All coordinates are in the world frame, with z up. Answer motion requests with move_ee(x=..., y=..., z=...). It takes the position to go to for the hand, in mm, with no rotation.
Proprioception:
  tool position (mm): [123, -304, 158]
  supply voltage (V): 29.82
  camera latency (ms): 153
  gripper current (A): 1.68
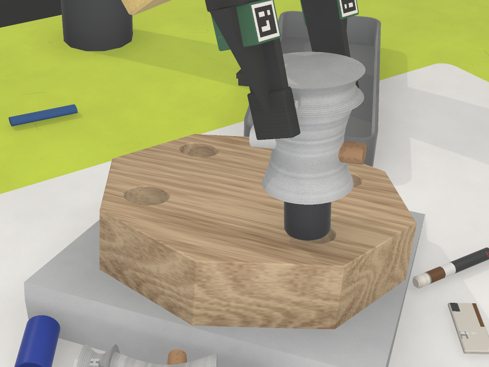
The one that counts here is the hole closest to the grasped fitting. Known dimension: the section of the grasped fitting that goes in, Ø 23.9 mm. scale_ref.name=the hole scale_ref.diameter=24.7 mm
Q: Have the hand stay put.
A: move_ee(x=123, y=-304, z=158)
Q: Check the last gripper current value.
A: 1.68 A
